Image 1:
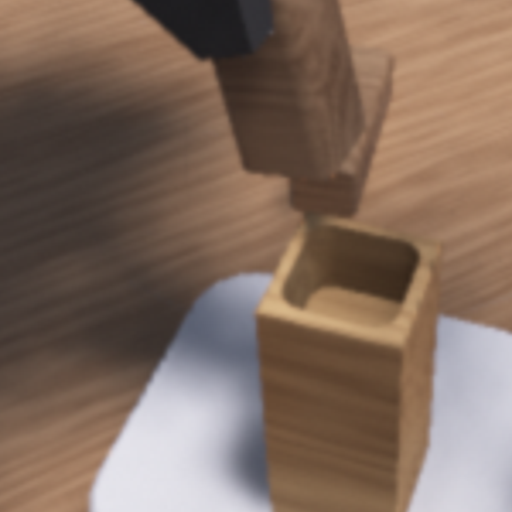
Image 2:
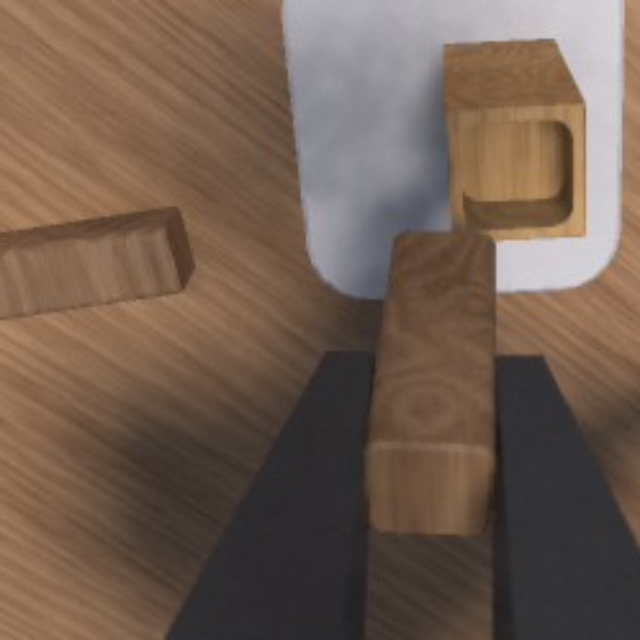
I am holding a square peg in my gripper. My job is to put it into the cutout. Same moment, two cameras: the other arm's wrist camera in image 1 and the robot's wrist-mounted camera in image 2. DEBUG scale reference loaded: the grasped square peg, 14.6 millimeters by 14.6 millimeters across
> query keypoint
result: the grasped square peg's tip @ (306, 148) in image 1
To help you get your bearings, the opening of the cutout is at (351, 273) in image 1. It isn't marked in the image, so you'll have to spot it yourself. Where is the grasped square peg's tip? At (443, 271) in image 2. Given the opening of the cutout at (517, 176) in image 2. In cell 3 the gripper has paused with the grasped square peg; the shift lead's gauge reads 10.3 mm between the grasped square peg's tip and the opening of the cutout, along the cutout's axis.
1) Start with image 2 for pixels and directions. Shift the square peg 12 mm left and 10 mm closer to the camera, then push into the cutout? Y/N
No. That move goes the wrong way. Swing the square peg's tail end 4.1° right and 12.2° closer to the camera, pivoting on its tip. Roll it 4.3° counterclockwise, as seen from its tail end. Move the square peg 12 mm right and 10 mm closer to the camera. Then guide it straight in.
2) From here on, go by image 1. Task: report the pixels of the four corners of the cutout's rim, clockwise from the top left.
(314, 220), (426, 245), (392, 332), (273, 303)
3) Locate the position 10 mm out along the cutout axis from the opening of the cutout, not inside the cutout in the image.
(351, 221)
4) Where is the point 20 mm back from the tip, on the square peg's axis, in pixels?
(274, 25)
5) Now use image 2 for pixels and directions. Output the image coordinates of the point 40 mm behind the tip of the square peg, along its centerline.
(430, 470)
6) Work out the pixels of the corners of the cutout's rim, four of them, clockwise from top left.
(459, 123), (573, 118), (573, 226), (464, 231)
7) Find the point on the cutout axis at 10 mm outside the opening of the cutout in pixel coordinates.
(522, 197)
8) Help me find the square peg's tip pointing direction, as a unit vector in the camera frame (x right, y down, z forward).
[0.03, -0.61, 0.79]
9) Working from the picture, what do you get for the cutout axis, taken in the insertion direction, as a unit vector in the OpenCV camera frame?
[-0.02, -0.42, 0.91]
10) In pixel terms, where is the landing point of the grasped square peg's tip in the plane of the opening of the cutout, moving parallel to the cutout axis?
(443, 245)
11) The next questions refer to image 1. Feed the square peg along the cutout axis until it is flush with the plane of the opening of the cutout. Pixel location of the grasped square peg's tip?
(308, 202)
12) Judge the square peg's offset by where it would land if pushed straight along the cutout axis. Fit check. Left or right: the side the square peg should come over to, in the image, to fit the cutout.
Right
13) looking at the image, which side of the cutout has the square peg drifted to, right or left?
left
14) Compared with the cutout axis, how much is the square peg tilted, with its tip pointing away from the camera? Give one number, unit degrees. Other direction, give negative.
-7.4
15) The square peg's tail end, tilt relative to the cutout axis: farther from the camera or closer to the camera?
farther
